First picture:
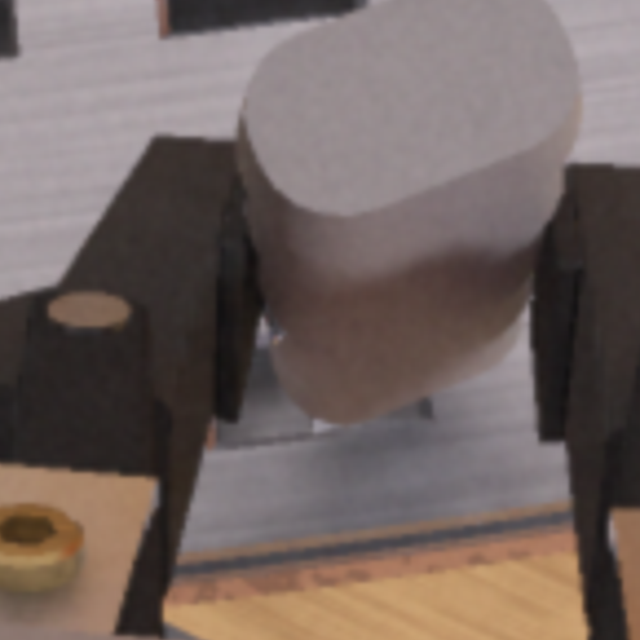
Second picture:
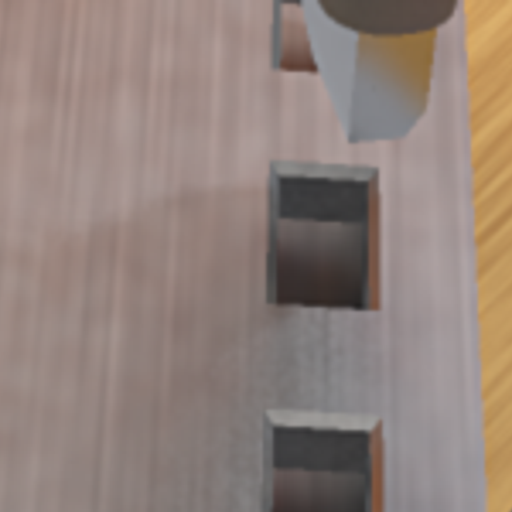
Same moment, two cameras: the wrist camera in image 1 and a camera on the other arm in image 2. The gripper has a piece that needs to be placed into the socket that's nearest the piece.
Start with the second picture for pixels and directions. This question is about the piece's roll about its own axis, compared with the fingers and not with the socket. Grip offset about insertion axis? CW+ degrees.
-27°
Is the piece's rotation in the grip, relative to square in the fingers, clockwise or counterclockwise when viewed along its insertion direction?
Counterclockwise
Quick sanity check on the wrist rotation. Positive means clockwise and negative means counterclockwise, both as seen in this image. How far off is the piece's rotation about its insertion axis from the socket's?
-15°
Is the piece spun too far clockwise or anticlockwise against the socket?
anticlockwise
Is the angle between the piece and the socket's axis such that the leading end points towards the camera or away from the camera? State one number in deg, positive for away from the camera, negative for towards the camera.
0
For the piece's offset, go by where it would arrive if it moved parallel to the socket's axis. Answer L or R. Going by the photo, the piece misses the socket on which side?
R
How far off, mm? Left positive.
-1.9 mm
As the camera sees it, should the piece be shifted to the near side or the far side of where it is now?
the near side
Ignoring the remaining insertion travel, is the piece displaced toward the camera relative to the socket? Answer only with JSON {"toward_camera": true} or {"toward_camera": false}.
{"toward_camera": false}
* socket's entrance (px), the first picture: (313, 382)
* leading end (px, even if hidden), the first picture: (393, 369)
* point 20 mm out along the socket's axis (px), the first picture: (308, 327)
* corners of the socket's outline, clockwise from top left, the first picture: (205, 351), (408, 324), (422, 414), (216, 441)
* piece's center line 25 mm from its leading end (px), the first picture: (398, 291)
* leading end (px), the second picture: (358, 97)
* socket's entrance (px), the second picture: (324, 233)
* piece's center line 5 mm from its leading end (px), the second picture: (362, 52)
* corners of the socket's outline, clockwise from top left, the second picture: (279, 166), (369, 172), (370, 303), (276, 297)
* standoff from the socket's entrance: 10.7 mm
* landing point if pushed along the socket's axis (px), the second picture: (348, 188)
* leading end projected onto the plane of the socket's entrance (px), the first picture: (391, 397)
